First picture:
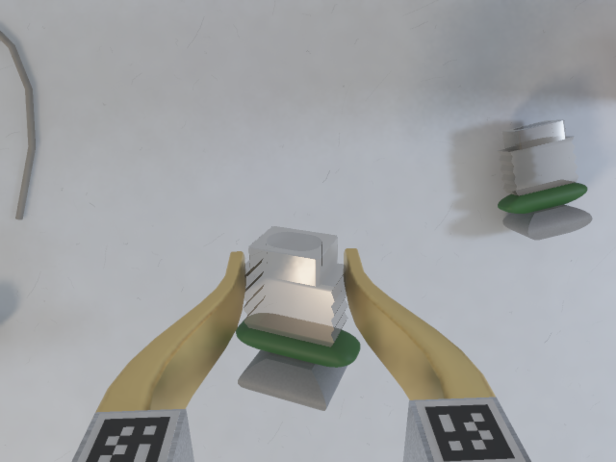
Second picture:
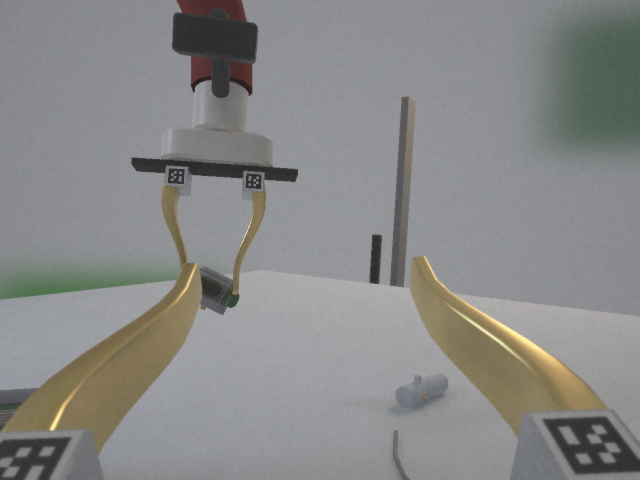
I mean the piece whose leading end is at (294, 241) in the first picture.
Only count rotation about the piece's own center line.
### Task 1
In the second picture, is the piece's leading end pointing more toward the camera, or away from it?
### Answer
Toward

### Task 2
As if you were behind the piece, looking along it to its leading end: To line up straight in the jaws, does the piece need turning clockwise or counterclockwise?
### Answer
Clockwise
